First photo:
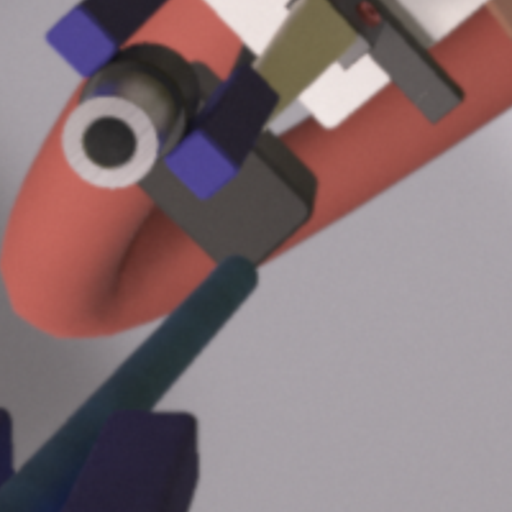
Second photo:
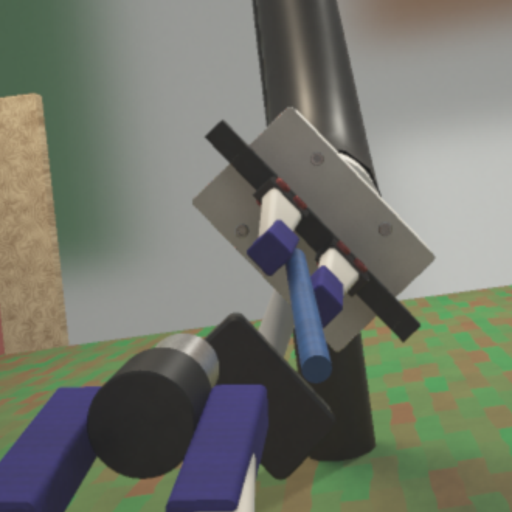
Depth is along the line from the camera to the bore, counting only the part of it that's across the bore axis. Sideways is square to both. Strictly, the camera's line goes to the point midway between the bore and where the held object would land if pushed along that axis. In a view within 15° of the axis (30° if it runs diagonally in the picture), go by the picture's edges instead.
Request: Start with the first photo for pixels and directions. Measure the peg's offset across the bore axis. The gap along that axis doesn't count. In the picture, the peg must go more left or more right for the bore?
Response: More left

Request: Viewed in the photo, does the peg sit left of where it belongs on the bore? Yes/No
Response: No

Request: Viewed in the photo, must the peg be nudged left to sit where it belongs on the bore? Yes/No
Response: Yes

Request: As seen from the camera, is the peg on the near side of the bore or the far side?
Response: far

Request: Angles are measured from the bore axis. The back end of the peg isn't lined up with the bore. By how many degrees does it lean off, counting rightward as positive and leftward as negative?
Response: -11°
